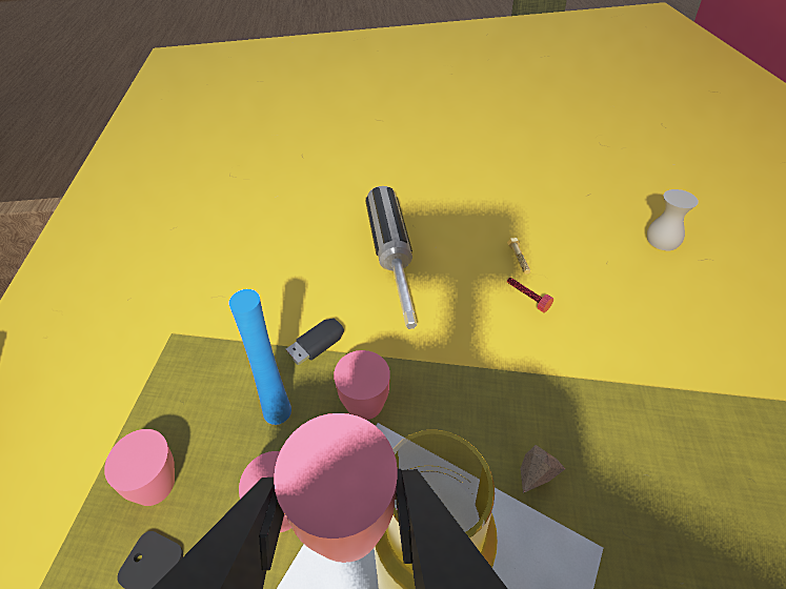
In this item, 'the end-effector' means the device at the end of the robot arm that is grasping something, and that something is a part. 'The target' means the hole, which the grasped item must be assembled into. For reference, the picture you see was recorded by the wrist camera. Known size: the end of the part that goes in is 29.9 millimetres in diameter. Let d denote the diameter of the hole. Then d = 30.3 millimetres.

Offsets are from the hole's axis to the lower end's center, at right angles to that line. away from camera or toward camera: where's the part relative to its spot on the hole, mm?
toward camera, 11 mm
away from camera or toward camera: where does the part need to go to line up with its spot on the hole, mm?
away from camera, 11 mm
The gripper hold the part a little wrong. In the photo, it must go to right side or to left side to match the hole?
Right side
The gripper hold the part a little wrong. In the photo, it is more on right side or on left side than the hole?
Left side
